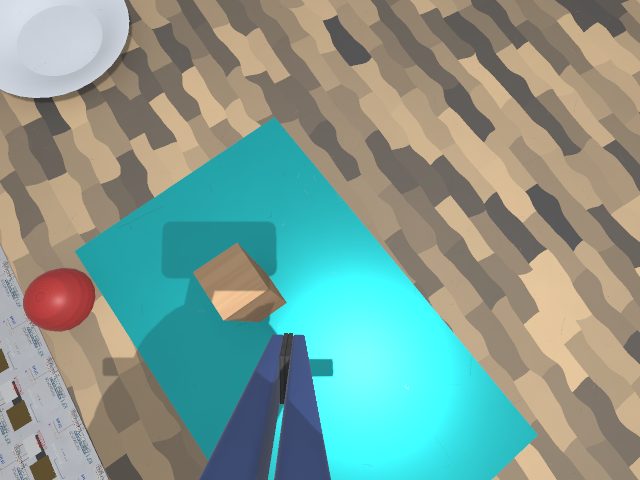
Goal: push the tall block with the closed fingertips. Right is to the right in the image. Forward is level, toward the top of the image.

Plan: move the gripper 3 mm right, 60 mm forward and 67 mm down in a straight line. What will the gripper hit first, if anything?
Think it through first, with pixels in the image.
Path of the gripper's tip: (288, 354) to (303, 241)
Height above the table: 176 mm to 108 mm
Nothing is in the way.
Answer: Nothing
